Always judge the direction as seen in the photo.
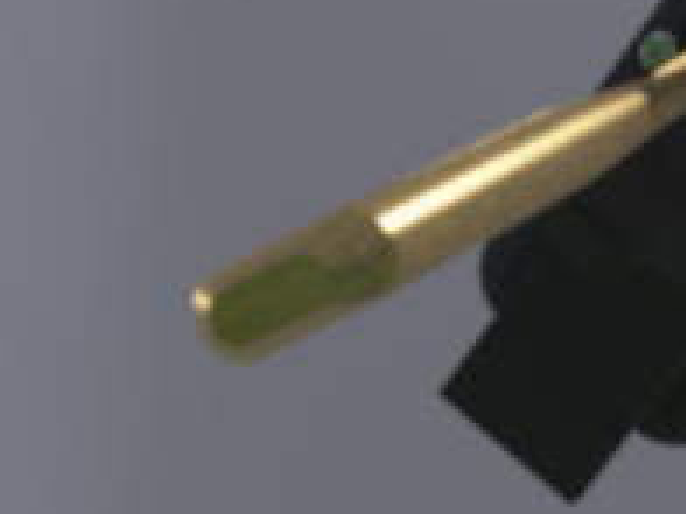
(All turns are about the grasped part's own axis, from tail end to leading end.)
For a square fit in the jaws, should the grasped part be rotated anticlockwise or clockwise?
anticlockwise

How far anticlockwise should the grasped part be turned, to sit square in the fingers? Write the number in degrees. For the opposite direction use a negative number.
25
